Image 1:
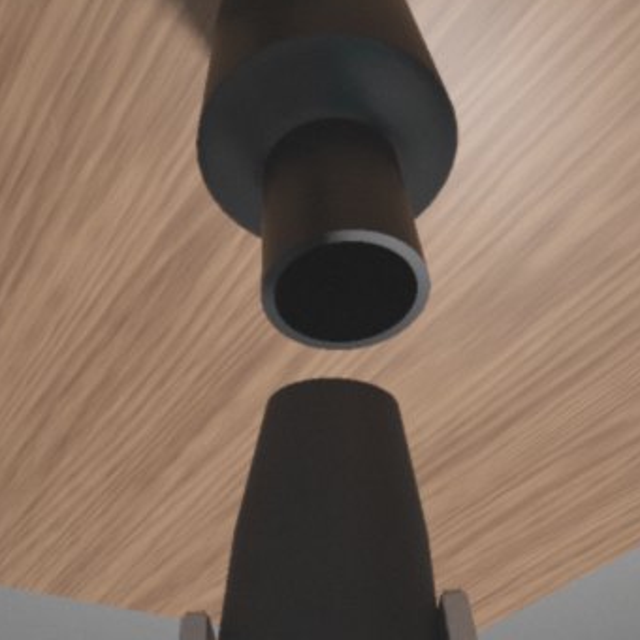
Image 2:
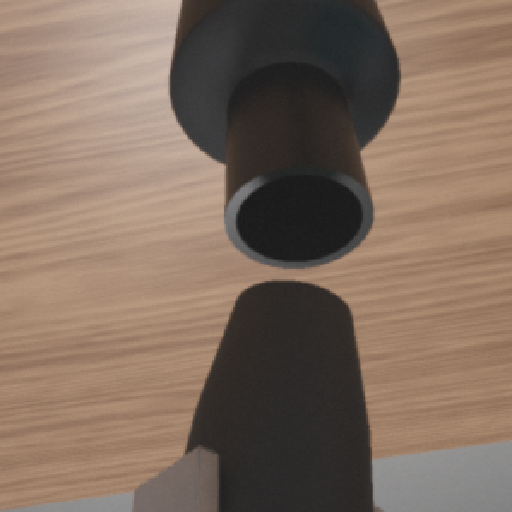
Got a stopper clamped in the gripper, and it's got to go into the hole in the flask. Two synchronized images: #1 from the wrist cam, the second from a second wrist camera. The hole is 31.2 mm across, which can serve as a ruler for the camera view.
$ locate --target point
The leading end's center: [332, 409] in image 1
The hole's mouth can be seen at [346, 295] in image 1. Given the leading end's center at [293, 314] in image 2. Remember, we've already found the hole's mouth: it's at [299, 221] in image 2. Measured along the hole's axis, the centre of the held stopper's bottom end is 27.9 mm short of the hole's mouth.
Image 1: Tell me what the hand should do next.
Tilt the stopper's rear end 6 degrees right and 8 degrees towards the camera, pivoting on its leading end. Move the stopper 5.0 mm right. Then push it straight in.
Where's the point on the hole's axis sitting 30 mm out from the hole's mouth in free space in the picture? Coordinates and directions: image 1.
[361, 417]
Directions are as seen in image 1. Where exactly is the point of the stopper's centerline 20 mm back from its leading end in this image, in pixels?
[331, 529]
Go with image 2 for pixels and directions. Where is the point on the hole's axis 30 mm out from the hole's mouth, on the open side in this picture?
[312, 332]
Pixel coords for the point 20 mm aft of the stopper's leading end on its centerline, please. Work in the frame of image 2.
[282, 416]
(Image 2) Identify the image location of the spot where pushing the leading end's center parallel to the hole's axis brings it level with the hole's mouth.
[284, 212]
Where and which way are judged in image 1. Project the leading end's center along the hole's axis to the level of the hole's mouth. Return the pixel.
[322, 296]
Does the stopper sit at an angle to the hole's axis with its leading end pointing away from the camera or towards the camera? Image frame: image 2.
Towards
